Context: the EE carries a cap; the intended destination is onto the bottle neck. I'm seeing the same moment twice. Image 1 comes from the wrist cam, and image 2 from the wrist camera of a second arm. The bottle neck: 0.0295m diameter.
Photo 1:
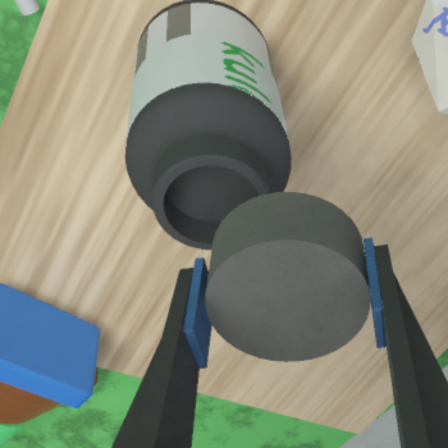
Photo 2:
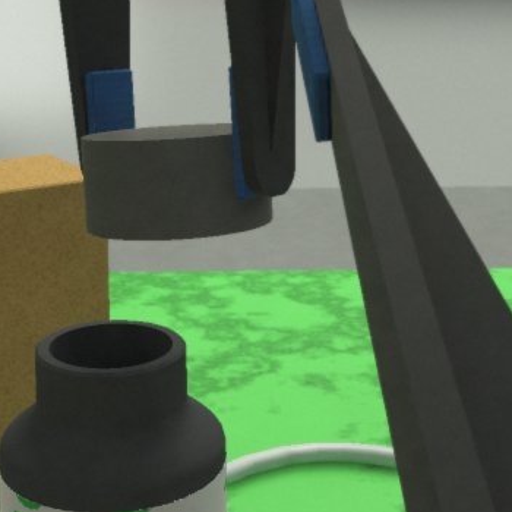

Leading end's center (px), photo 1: [289, 255]
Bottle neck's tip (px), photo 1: [212, 206]
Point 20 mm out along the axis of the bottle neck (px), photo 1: [215, 257]
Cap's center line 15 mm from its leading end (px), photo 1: [288, 299]
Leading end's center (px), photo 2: [180, 224]
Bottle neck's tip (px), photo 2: [110, 344]
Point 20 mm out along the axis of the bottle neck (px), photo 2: [108, 244]
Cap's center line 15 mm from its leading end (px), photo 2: [175, 142]
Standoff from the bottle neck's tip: 26.5 mm
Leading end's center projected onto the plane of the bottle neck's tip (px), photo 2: [182, 363]
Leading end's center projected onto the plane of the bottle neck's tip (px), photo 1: [277, 188]
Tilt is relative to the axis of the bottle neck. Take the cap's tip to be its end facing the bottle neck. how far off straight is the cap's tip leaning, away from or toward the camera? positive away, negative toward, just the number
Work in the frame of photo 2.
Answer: -6°
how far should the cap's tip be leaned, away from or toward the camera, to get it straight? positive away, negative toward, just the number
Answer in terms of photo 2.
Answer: +6°
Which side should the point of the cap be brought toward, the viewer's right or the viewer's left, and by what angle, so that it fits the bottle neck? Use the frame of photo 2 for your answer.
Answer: The viewer's left, 2°
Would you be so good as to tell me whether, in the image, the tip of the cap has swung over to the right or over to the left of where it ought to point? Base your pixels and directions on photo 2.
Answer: It has swung 2° over to the right.
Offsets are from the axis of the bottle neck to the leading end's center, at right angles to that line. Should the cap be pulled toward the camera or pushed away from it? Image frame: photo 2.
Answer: pushed
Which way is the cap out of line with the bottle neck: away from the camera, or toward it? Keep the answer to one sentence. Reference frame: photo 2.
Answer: It is out of line toward the camera.
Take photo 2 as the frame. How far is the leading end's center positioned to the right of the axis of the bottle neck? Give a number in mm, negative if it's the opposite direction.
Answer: 13.5
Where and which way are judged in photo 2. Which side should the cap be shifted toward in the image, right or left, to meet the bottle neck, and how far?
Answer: Left, 13.5 mm
